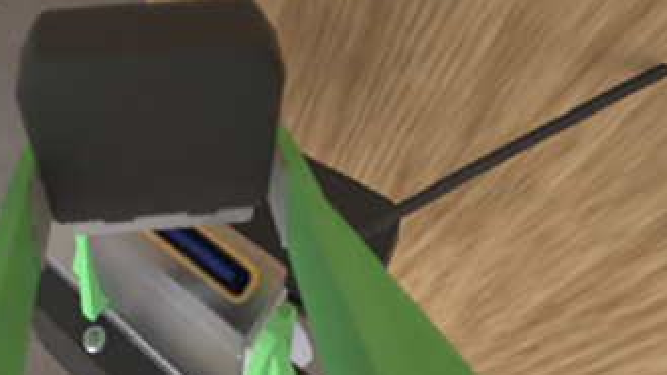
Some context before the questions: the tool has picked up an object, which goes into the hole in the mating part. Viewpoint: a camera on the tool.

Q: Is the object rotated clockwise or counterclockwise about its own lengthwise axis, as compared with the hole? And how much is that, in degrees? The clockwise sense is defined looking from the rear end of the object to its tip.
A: counterclockwise, 43°
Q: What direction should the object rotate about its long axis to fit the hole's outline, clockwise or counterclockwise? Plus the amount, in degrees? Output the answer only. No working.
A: clockwise, 43°
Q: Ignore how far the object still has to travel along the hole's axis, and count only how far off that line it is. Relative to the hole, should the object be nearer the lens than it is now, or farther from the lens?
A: Farther
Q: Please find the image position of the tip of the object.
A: (161, 214)
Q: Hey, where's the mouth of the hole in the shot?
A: (177, 232)
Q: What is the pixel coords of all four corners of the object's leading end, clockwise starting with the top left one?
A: (70, 207), (249, 191), (254, 221), (69, 238)
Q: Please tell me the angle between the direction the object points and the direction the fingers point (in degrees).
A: 64°
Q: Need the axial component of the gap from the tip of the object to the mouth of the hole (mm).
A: 12.0 mm
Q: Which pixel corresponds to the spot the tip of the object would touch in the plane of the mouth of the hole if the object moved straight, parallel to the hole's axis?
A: (163, 249)
